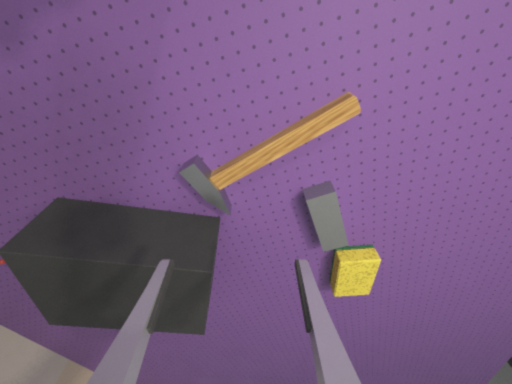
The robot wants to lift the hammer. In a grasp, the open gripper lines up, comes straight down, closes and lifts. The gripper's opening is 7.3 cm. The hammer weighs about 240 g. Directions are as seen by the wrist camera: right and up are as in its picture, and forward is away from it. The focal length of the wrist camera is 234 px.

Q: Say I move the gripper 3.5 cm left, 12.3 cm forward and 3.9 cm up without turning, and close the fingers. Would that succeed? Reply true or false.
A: false

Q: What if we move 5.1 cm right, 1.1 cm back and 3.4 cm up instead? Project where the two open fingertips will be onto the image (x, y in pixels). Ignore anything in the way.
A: (259, 206) and (389, 206)

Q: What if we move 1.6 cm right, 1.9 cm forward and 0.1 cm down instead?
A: (206, 255) and (312, 254)

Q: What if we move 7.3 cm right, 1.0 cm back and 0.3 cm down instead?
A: (298, 271) and (426, 271)

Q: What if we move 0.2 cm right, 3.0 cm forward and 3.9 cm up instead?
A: (191, 196) and (290, 196)

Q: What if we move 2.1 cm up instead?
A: (174, 226) and (294, 226)

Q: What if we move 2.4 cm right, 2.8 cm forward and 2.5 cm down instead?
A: (221, 284) and (321, 283)

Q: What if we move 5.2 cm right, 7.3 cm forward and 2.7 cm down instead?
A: (259, 267) and (338, 266)

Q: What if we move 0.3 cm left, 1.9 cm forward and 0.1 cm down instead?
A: (180, 255) and (286, 255)
